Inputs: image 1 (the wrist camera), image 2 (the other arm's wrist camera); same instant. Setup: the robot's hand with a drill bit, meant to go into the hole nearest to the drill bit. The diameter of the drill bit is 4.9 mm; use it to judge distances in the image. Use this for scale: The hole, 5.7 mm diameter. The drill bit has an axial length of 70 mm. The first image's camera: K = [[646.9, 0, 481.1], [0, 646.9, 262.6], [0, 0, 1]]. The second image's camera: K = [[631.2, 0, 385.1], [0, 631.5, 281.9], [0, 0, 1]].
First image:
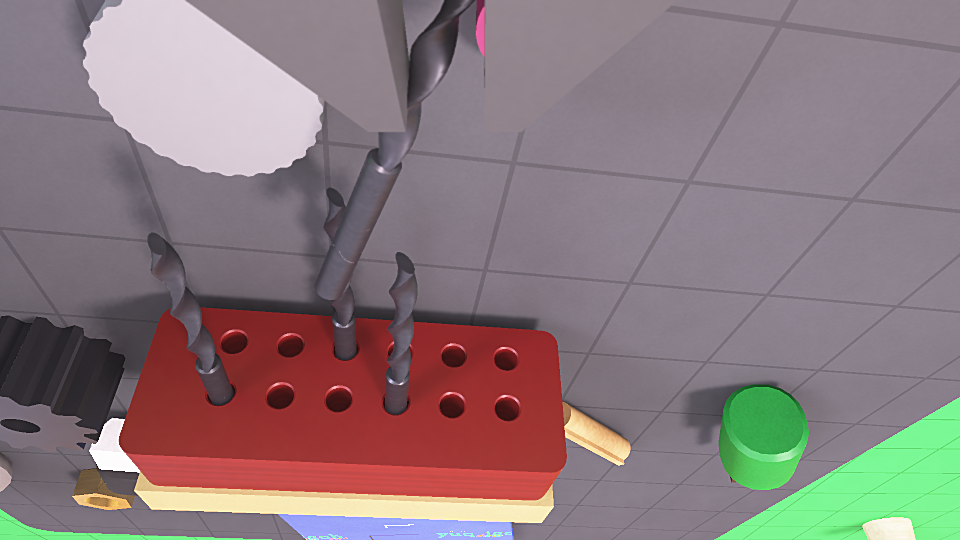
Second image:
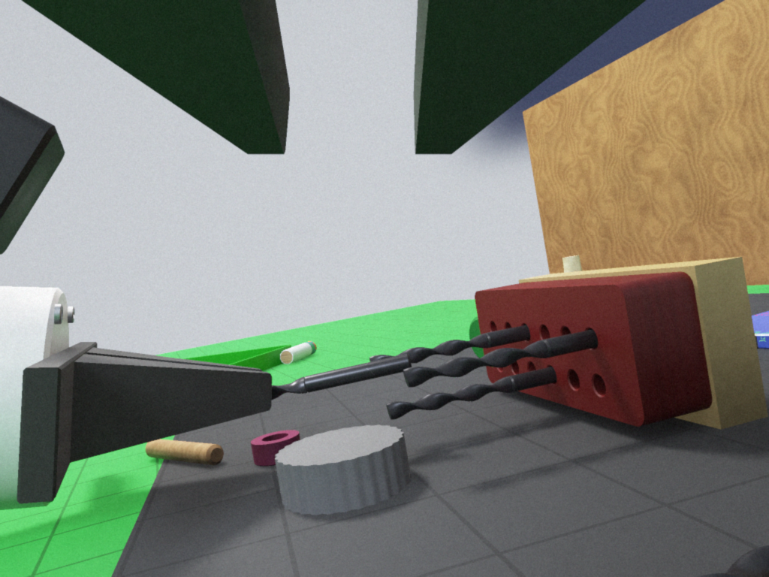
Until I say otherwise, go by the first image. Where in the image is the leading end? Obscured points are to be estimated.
(328, 289)

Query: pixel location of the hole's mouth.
(338, 398)

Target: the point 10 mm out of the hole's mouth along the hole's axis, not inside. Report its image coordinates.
(336, 378)

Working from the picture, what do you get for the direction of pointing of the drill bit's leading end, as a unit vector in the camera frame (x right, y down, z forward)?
[-0.41, 0.59, 0.70]

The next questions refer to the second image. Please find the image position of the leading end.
(410, 361)

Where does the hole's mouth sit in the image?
(544, 334)

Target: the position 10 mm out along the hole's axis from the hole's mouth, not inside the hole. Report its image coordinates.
(515, 340)

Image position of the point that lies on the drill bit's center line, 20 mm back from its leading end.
(343, 376)

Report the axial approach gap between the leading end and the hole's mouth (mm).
43 mm

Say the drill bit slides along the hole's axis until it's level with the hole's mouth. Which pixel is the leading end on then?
(544, 334)

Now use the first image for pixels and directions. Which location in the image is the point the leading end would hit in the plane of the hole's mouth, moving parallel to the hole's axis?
(339, 399)

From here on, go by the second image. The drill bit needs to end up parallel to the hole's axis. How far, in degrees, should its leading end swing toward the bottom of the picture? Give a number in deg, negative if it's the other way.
1
